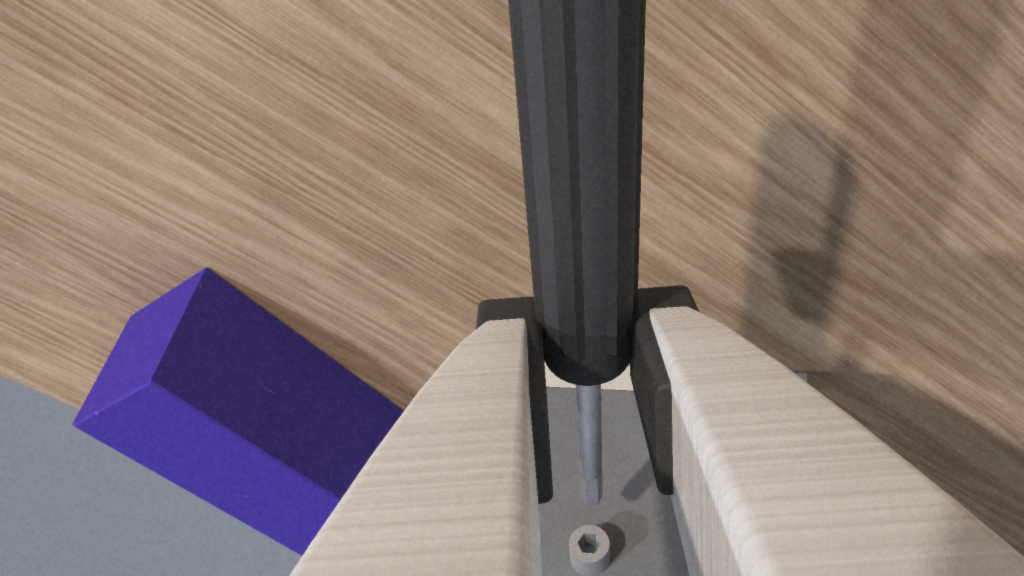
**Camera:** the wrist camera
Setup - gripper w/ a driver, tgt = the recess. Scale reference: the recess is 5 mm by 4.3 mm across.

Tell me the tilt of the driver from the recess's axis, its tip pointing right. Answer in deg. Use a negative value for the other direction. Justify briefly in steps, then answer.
Tip at (591, 497)
50 mm back along its center line: (586, 335)
If it were straight, that would be at (580, 344)
The difference has a component of 6.7 px right
At about 5.95 px/mm, that's 6.7 / 5.95 = 1.1 mm
Its back end leans asin(1.1 / 50) = 1° that way, so its tip points left
Answer: -1

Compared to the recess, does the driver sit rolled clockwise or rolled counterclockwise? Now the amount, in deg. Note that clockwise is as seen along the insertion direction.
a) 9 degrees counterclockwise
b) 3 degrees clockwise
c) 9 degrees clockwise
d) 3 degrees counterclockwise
a

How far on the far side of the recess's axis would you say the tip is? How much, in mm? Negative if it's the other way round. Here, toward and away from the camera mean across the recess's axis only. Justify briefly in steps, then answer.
Tip at (591, 497), recess at (589, 543)
Gap along the axis ≈ 8.6 mm
Pushed straight in, it lands at (593, 518)
Its miss has a component of 25.0 px farther from the camera
Scale that way ≈ 4.3 px/mm
Offset = 25.0 / 4.3 = 5.8 mm
Answer: 5.8

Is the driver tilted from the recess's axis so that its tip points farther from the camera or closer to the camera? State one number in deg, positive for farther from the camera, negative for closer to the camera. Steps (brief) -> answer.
Tip at (591, 497)
50 mm back along its center line: (586, 335)
If it were straight, that would be at (580, 344)
The difference has a component of 8.3 px farther from the camera
At about 4.57 px/mm, that's 8.3 / 4.57 = 1.8 mm
Its back end leans asin(1.8 / 50) = 2° that way, so its tip points closer to the camera
Answer: -2

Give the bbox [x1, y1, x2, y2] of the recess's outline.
[577, 533, 600, 553]

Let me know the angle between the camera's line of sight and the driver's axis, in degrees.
32 degrees

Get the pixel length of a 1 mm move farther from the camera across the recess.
4.4

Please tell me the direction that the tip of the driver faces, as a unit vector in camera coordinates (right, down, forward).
[0.08, 0.71, 0.70]
